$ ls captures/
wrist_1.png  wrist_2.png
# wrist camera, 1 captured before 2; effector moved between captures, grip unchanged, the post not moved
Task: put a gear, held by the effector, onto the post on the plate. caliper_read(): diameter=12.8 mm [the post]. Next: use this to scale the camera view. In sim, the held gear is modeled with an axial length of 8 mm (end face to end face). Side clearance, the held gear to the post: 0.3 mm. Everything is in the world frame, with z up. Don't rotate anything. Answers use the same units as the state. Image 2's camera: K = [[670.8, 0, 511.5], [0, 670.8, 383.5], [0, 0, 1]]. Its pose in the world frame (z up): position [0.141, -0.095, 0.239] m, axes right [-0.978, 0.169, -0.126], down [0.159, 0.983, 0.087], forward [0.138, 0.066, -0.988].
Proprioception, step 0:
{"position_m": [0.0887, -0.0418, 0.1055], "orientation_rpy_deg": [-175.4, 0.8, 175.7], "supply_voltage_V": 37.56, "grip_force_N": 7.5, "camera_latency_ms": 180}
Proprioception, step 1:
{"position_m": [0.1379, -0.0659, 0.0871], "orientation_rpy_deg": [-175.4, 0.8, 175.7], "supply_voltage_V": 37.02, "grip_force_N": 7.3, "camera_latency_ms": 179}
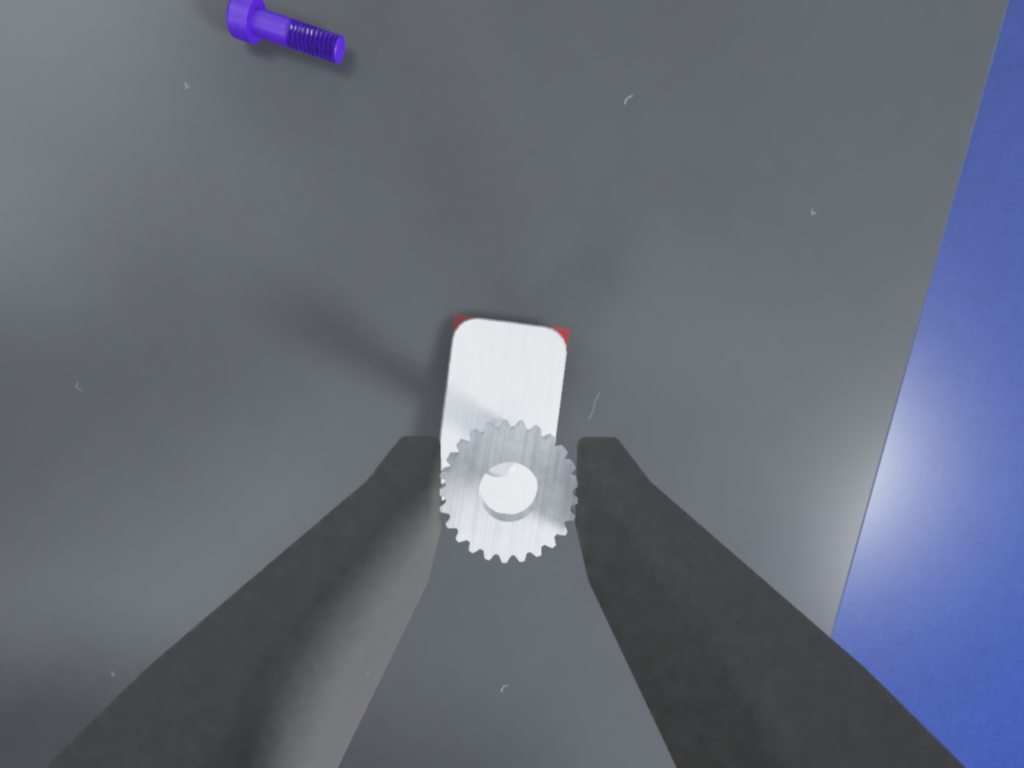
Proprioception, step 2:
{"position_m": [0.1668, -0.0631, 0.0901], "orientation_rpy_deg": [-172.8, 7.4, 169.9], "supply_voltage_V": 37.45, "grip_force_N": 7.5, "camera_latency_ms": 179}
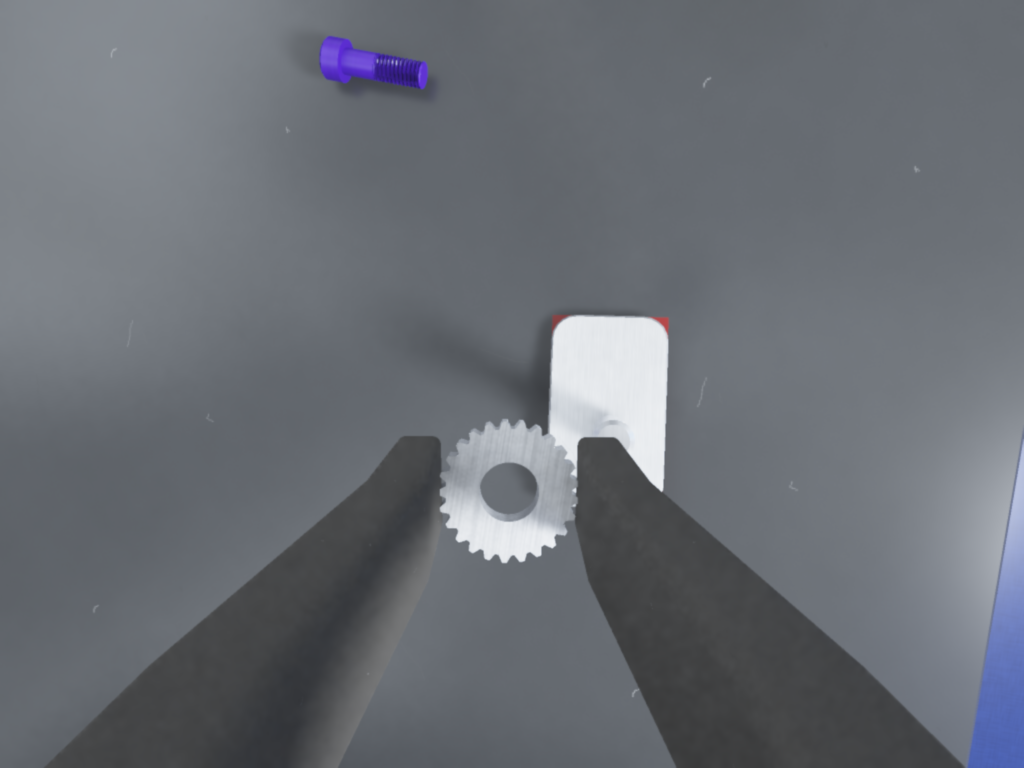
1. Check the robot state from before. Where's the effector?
[0.1668, -0.0631, 0.0901]
